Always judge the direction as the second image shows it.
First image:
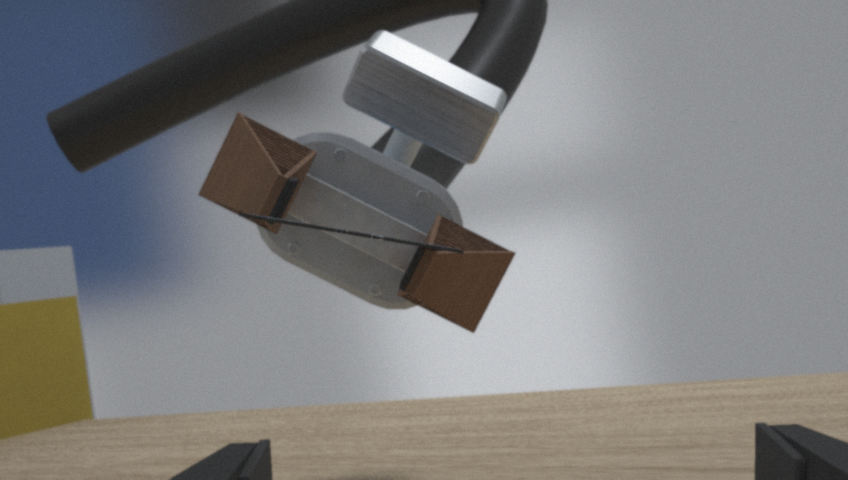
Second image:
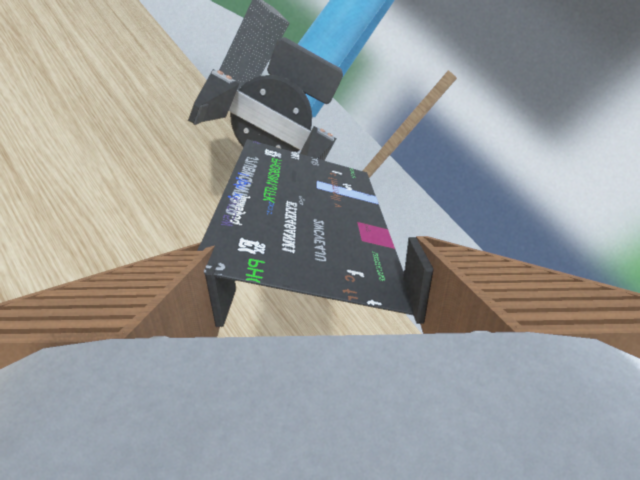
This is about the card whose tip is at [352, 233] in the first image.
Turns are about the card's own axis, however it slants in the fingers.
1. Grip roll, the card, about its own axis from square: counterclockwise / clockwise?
Clockwise
